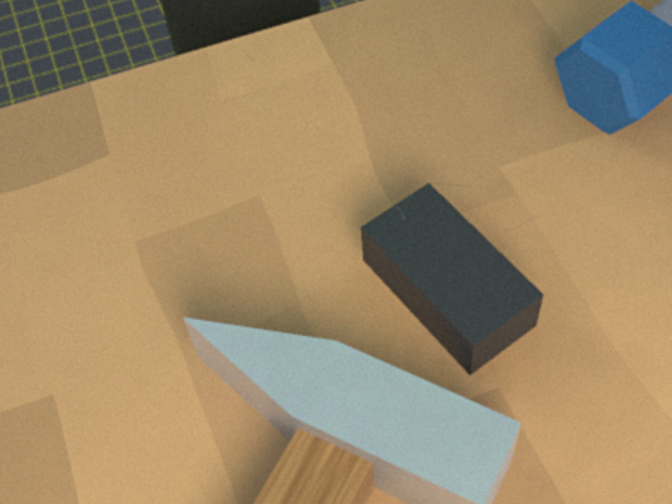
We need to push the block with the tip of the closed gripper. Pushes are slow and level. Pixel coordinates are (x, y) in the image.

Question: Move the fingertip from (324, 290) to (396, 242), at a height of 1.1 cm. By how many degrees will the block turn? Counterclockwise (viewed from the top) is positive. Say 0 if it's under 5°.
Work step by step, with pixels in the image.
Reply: In the image, it goes mostly right.
The center of mass is at (448, 276).
The push's line passes above the center of mass.
Pushing right, above the center of mass, turns it clockwise.
Answer: -19
